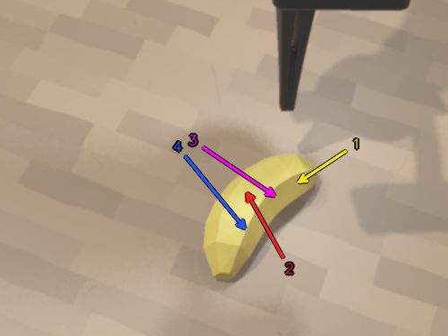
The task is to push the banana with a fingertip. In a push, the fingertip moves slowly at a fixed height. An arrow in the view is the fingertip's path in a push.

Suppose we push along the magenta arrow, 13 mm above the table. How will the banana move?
It slides, and turns clockwise by about 30° (seen from above).

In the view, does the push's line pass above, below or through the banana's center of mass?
Above it

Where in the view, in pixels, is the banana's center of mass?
(255, 204)

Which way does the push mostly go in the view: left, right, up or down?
right

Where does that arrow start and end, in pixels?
From (203, 147) to (273, 195)
